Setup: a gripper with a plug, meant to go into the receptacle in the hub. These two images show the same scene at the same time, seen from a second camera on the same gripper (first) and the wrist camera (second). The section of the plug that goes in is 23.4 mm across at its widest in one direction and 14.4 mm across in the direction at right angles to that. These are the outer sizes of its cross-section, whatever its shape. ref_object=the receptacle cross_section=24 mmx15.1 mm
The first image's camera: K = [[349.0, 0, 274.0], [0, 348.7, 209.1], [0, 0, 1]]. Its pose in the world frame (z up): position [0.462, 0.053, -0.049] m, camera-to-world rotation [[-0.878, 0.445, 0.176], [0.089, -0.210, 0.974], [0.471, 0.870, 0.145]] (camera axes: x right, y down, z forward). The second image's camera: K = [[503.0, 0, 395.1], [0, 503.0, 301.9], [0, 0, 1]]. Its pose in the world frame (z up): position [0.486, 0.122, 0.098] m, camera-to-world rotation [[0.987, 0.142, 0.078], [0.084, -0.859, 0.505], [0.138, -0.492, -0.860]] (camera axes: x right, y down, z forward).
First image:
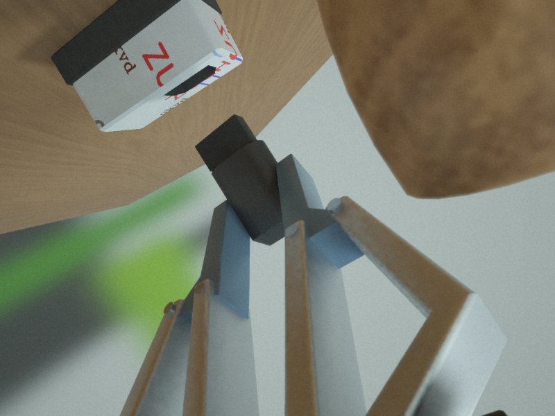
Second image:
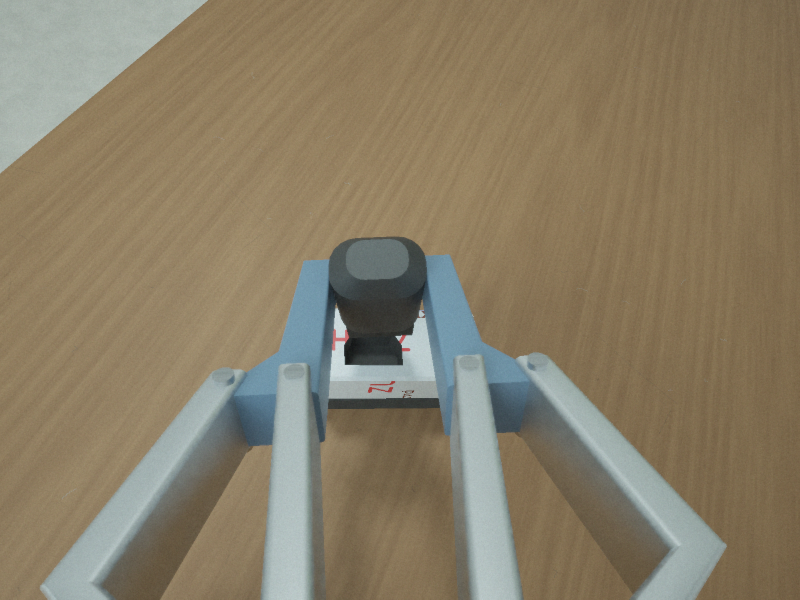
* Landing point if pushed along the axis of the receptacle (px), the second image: (373,345)
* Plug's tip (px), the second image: (379,318)
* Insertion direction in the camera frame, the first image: [-0.47, -0.87, -0.14]

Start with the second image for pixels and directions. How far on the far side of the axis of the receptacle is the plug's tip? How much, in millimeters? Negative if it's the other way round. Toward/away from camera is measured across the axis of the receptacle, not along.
+1

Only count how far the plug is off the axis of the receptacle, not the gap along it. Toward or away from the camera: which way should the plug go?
Toward the camera

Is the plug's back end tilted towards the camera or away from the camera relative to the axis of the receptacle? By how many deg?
12 degrees towards
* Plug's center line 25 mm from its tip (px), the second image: (378,295)
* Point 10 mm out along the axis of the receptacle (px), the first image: (204,102)

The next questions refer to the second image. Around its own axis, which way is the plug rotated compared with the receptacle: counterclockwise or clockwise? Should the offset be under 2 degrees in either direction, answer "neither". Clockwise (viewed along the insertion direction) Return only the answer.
neither
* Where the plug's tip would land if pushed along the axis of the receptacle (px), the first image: (194,82)
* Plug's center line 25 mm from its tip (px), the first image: (250,178)
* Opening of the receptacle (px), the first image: (192,81)
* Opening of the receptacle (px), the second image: (373,348)

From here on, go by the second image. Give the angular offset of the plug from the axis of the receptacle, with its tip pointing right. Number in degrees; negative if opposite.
+5
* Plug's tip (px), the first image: (221,131)
